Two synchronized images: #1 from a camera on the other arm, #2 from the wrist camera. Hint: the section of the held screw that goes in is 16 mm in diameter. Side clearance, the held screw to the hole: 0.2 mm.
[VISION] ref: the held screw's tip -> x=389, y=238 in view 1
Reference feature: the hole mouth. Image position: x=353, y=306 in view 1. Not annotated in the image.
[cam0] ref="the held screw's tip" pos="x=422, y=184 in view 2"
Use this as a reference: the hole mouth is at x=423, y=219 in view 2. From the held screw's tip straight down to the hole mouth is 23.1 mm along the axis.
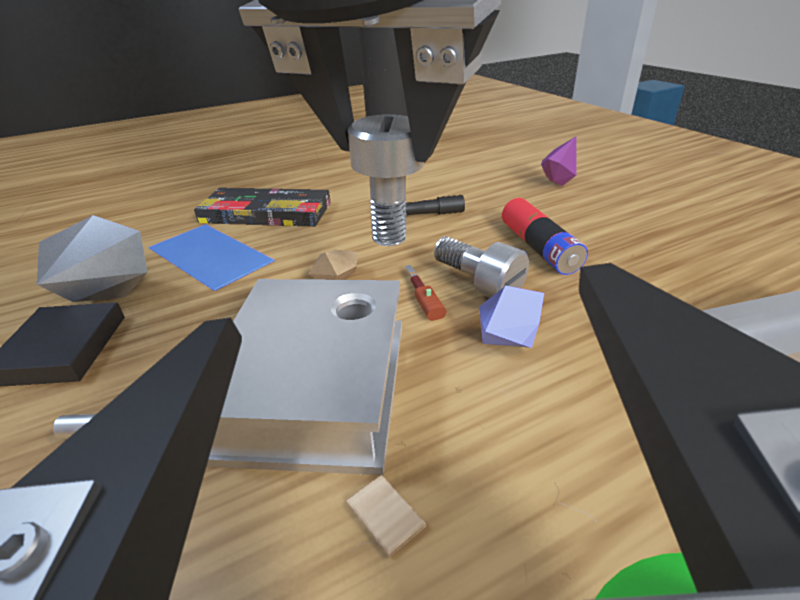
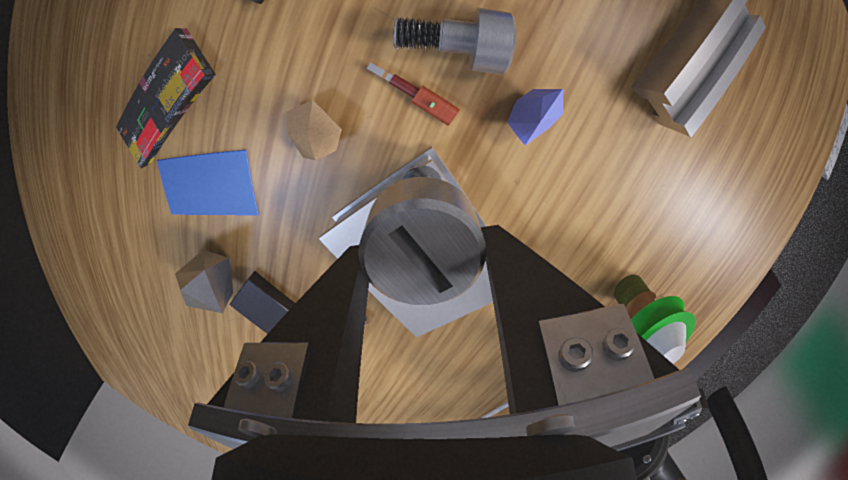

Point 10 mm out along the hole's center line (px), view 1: x=351, y=287
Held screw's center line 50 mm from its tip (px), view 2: x=422, y=259
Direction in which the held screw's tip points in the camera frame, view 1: [0.01, 0.80, 0.60]
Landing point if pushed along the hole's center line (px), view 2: x=424, y=166
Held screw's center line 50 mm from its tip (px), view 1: x=386, y=127
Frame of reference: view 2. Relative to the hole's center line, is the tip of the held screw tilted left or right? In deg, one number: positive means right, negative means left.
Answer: -2
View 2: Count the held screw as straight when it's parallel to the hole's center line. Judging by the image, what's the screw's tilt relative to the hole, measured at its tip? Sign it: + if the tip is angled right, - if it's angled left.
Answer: -2°
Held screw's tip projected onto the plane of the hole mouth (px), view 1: x=391, y=280
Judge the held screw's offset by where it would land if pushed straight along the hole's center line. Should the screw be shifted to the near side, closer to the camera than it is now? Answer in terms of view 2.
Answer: No
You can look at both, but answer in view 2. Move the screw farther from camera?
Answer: Yes
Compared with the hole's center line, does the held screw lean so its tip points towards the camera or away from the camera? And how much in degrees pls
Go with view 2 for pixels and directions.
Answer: 0 degrees
